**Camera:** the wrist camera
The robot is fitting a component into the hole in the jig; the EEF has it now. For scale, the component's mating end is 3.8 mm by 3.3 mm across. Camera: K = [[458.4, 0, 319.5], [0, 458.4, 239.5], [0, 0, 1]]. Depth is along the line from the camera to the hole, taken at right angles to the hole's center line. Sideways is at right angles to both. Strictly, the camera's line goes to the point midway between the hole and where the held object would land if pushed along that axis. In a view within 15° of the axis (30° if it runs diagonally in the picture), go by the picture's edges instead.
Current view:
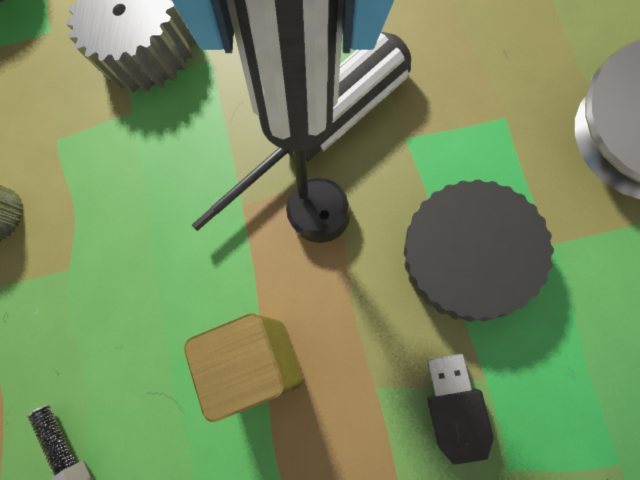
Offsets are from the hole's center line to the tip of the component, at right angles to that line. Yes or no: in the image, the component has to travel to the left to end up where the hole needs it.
No
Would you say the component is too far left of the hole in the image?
Yes
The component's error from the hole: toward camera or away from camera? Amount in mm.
Away from camera, 9.8 mm.
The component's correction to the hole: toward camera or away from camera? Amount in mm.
Toward camera, 9.8 mm.
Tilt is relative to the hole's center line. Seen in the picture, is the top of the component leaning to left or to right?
right
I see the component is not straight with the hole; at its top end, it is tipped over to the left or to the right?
It is tipped to the right.
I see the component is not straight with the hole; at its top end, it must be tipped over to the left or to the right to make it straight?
It must be tipped to the left.
